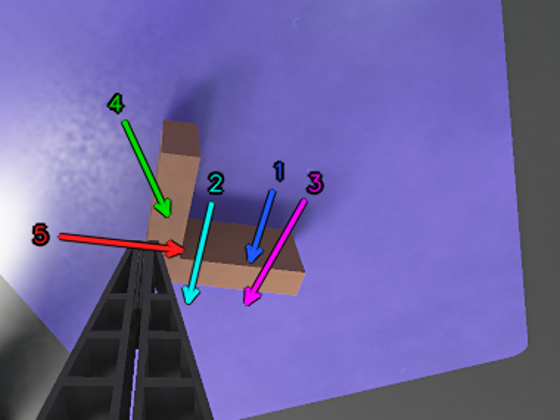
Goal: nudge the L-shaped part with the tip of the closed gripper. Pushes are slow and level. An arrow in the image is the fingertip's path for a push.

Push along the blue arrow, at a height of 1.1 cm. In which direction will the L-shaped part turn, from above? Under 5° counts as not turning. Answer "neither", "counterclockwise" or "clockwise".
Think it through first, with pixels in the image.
The push goes from (272, 191) to (250, 259).
In the image, it goes mostly down.
The center of mass is at (200, 227). Projected to the push's height, it's at (200, 220).
The push's line passes right of the center of mass.
Pushing down, right of the center of mass, turns it clockwise.
Answer: clockwise
